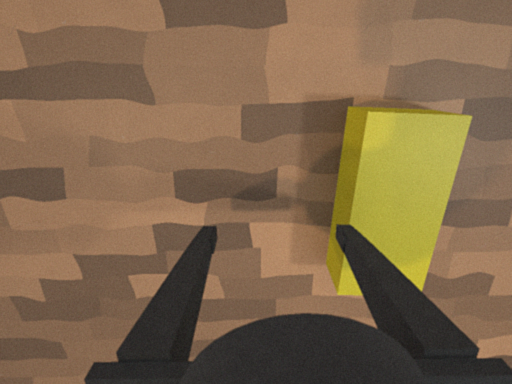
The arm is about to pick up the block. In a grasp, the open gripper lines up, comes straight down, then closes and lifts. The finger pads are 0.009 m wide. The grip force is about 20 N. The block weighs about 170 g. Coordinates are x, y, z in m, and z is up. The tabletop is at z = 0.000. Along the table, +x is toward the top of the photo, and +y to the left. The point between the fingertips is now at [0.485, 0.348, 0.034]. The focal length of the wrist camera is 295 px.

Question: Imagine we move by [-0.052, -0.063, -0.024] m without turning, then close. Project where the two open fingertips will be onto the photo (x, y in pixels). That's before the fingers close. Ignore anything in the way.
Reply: [314, 281] and [410, 280]

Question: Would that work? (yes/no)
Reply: no

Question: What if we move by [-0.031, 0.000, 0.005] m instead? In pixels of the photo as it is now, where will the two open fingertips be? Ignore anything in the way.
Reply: [218, 282] and [333, 281]

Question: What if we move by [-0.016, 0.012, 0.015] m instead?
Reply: [192, 272] and [317, 270]

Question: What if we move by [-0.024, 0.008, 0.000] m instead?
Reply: [204, 267] and [317, 266]

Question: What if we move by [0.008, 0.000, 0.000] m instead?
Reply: [216, 219] and [337, 218]
